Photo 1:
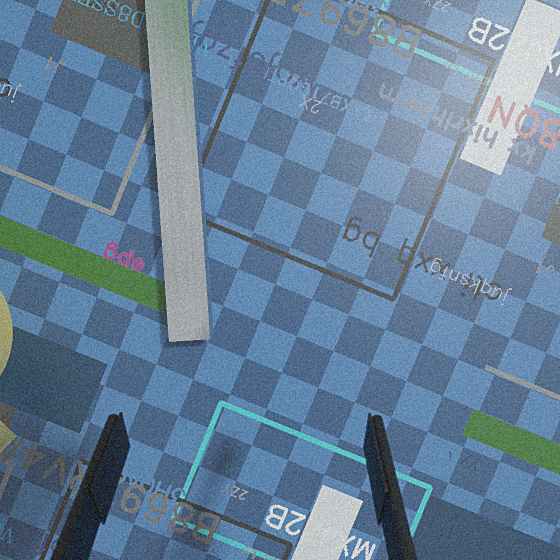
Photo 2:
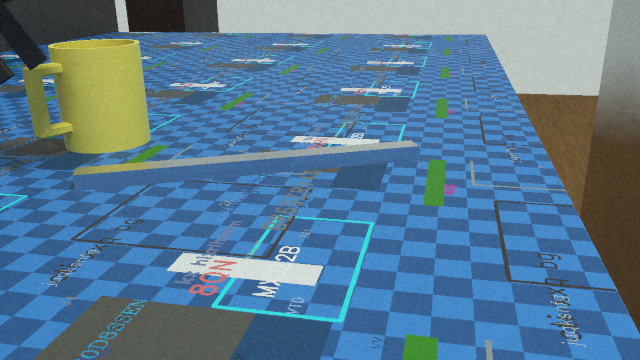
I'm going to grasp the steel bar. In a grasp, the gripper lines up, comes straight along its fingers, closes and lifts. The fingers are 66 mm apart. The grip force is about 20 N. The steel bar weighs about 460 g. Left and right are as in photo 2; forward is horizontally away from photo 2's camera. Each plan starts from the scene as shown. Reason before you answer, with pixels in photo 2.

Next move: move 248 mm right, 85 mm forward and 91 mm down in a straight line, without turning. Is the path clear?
Path of the gripper's tip: (23, 72) to (393, 162)
Height above the table: 90 mm to -2 mm
After 262 mm, a finger hits the table at (361, 151).
Answer: No

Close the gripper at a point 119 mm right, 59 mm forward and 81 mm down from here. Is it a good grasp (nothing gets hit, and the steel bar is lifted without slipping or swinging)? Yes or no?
Open fingertips: (231, 150) and (233, 176)
Their height above the table: 8 mm
Way in: clear.
The fingers overlap it by 8 mm from their tips.
Width at the pads: 18 mm
Once gripped, the pads press on it about 5° from head-on.
Weight: about 460 g
Center of mass: (255, 163)
The pads can hold that.
Answer: Yes

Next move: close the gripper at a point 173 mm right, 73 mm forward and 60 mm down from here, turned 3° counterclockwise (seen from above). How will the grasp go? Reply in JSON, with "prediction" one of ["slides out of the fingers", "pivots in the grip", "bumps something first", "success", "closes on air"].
Open fingertips: (294, 121) and (311, 142)
Their height above the table: 30 mm
Way in: clear.
Between the pads: nothing. They close 16 mm short of it.
Answer: {"prediction": "closes on air"}
